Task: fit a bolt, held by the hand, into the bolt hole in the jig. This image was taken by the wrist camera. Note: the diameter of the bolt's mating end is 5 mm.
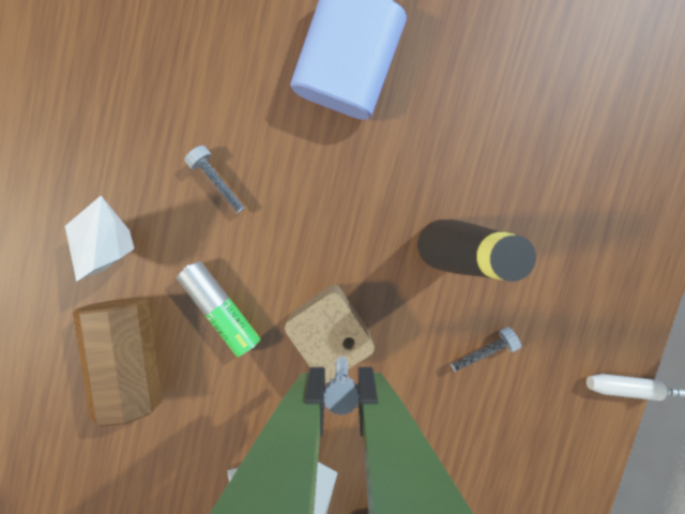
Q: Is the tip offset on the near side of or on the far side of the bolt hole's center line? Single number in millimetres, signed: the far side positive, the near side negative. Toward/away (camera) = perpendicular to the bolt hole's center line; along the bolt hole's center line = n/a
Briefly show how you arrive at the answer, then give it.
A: Tip at (341, 362), bolt hole at (349, 343)
Gap along the axis ≈ 18.1 mm
Pushed straight in, it lands at (340, 348)
Its miss has a component of 4.4 px to the far side
Scale that way ≈ 2.1 px/mm
Offset = 4.4 / 2.1 = 2.1 mm
So: +2.1
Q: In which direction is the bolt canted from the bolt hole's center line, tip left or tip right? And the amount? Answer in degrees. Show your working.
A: Tip at (341, 362)
30 mm back along its center line: (341, 391)
If it were straight, that would be at (342, 391)
The difference has a component of 1.4 px left
At about 2.88 px/mm, that's 1.4 / 2.88 = 0.5 mm
Its back end leans asin(0.5 / 30) = 1° that way, so its tip points right
So: 1° right
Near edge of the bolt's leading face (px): (341, 356)
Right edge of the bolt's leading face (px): (347, 361)
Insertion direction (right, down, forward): [-0.02, -0.09, 1.00]
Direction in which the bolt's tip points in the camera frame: [0.00, -0.10, 1.00]
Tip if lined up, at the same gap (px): (350, 356)
